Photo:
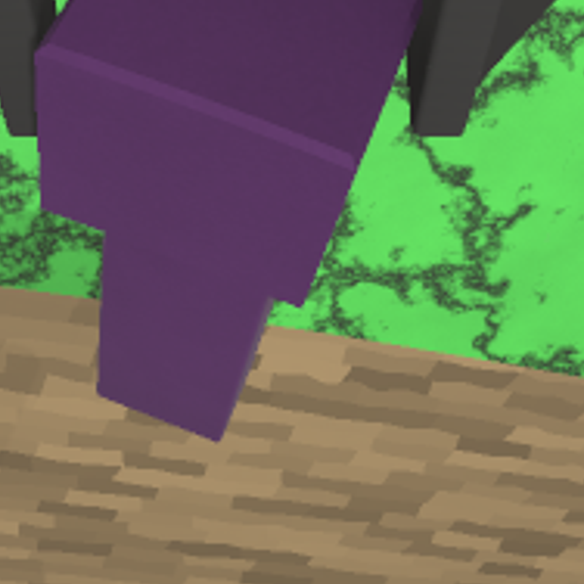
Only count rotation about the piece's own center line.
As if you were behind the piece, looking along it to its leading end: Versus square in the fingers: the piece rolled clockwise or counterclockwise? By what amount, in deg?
21° clockwise
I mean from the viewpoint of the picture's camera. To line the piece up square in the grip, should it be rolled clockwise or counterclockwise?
Counterclockwise
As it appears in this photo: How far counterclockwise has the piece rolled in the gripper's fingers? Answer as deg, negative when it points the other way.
-21
